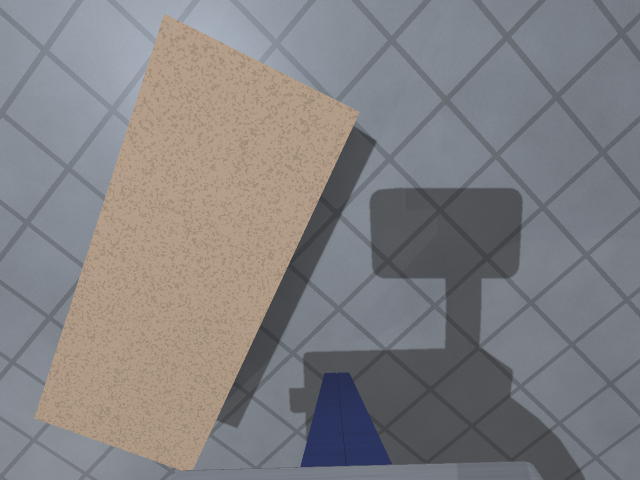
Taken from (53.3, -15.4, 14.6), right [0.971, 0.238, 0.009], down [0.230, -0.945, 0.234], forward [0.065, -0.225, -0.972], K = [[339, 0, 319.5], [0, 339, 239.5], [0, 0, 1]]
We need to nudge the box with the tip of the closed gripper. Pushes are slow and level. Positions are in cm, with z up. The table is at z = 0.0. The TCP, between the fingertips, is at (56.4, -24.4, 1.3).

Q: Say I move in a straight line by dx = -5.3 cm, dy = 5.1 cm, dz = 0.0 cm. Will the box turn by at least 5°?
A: Yes.

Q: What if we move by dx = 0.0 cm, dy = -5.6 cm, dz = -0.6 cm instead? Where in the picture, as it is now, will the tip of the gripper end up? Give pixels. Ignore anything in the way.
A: (308, 464)

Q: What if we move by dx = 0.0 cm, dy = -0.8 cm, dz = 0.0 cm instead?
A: (332, 391)

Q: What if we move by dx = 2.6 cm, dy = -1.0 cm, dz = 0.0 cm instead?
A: (386, 405)
